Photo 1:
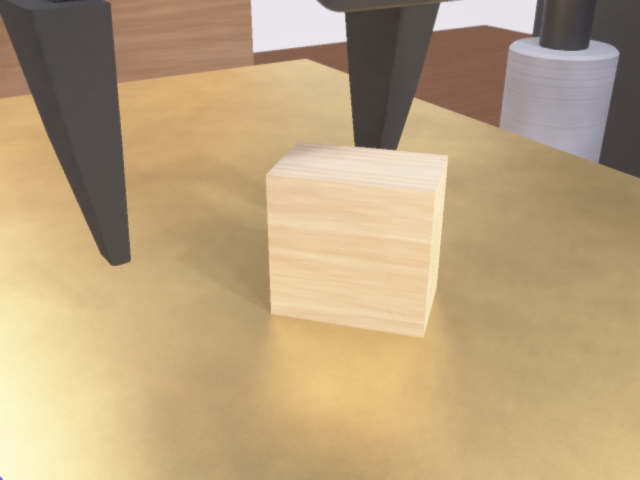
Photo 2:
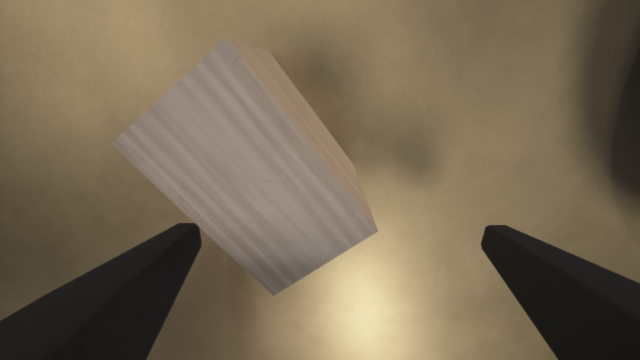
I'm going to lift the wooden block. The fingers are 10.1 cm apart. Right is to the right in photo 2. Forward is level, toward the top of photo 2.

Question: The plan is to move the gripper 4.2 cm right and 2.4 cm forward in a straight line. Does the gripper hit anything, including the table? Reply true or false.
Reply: true
